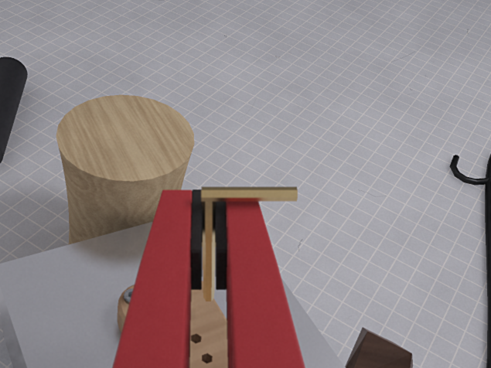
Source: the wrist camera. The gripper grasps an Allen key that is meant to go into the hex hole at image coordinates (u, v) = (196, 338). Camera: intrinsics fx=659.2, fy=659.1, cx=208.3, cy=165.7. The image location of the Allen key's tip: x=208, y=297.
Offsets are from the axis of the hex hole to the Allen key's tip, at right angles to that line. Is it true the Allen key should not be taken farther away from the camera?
Yes

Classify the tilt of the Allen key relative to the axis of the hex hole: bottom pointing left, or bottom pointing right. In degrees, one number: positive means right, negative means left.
4

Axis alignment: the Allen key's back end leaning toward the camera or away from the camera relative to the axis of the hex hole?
Toward

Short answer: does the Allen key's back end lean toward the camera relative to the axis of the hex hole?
Yes
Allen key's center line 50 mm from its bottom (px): x=208, y=209
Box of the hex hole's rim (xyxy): [190, 333, 201, 343]
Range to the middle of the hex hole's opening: 20.0 cm
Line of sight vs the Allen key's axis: 24°
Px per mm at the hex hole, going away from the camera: 2.9
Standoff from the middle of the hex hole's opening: 8.5 mm
